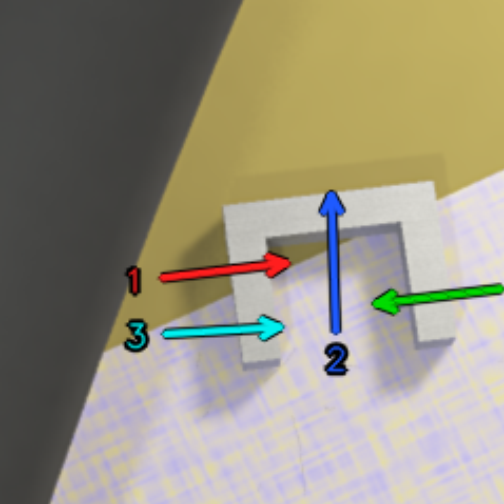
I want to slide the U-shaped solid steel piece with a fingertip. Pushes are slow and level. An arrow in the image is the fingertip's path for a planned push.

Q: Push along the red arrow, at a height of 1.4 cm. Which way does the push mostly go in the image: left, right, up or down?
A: right

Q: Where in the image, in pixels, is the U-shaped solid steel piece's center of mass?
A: (335, 258)

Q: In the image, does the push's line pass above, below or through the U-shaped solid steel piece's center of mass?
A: Through it

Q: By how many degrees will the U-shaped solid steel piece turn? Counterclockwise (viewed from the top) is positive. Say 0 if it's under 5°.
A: 0
